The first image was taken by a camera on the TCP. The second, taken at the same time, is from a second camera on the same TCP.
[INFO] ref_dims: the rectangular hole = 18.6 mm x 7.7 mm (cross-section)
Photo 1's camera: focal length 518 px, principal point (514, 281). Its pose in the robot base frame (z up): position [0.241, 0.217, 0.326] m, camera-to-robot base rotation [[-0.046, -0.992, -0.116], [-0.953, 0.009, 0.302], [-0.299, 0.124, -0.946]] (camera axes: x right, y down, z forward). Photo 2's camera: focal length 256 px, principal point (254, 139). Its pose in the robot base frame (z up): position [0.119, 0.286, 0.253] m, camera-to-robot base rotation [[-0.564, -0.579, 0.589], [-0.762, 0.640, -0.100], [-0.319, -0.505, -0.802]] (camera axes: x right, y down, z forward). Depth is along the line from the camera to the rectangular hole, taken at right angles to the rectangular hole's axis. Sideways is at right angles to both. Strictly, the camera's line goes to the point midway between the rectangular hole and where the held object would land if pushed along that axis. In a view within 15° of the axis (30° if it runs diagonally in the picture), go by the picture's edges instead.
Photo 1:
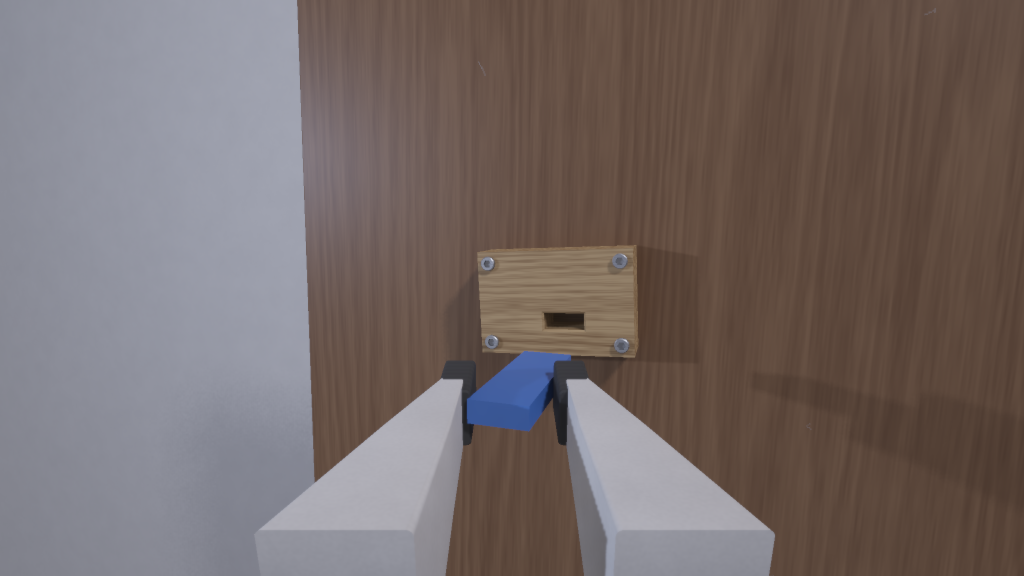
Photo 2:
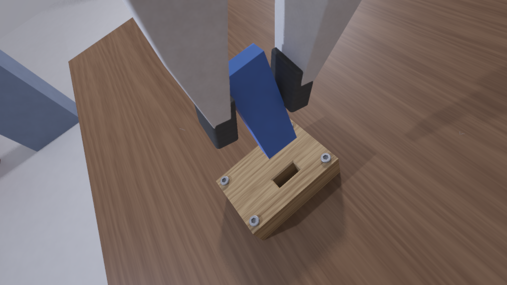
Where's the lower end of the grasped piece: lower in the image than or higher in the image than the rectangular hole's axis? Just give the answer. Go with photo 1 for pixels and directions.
lower

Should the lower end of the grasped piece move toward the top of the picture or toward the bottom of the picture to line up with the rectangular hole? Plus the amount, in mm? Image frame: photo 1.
6.1 mm up

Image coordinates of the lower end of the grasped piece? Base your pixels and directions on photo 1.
(547, 361)

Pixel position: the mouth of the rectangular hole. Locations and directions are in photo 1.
(563, 321)

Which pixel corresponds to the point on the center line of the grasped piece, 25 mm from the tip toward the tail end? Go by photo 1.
(529, 381)

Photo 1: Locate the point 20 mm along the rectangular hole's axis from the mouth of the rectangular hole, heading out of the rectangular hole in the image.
(553, 331)

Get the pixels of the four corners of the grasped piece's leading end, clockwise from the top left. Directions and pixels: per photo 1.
(524, 350), (570, 354), (570, 373), (524, 368)

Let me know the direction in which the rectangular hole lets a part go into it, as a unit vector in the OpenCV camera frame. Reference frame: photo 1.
[0.30, -0.12, 0.95]

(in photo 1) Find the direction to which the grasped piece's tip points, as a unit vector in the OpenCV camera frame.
[0.30, -0.11, 0.95]

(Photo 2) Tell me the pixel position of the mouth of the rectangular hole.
(286, 174)

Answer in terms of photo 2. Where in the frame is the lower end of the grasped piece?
(279, 144)

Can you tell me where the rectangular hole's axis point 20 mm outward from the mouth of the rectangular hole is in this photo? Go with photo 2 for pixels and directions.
(278, 161)

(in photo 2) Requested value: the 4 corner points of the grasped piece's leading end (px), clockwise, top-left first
(262, 150), (288, 129), (296, 137), (269, 159)

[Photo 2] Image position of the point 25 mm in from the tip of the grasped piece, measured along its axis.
(264, 115)

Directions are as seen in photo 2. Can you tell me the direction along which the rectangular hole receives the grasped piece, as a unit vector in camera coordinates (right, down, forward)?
[0.32, 0.51, 0.80]

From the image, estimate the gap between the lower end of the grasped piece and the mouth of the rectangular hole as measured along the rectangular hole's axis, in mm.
44.8

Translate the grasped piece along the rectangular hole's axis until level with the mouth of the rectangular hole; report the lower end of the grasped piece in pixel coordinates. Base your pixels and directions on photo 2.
(295, 177)

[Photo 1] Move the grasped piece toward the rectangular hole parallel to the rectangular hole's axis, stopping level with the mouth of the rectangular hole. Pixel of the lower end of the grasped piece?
(570, 335)

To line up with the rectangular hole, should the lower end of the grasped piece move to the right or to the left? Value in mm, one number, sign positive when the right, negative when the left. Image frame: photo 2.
-4.7

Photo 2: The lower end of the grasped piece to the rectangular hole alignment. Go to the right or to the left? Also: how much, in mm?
4.7 mm left
